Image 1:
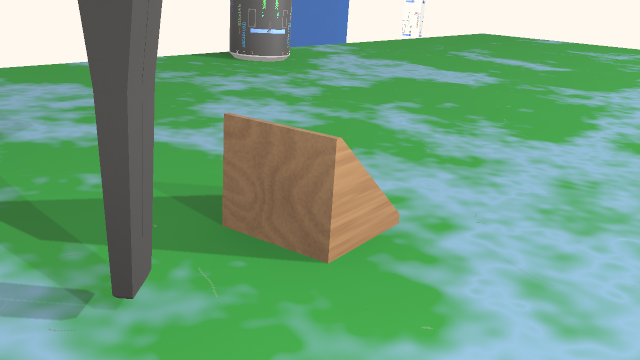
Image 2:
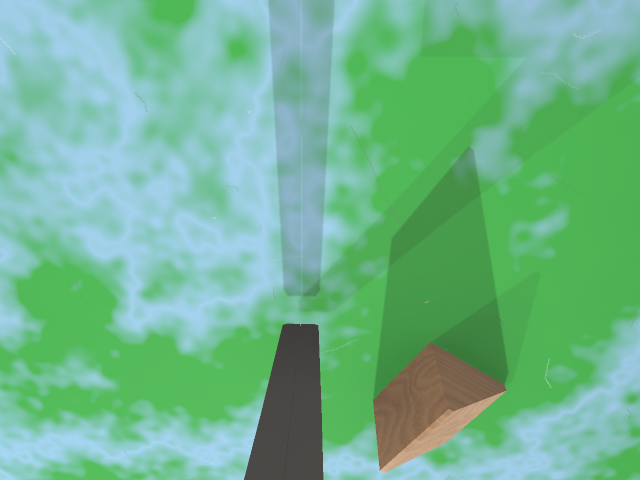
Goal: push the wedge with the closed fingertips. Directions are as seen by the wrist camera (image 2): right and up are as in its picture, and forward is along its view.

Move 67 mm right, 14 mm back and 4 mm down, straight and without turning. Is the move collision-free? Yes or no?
Yes

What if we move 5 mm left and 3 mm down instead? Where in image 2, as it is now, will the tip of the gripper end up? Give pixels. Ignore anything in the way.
(285, 335)

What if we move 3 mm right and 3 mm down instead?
(308, 336)

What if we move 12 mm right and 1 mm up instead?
(334, 324)
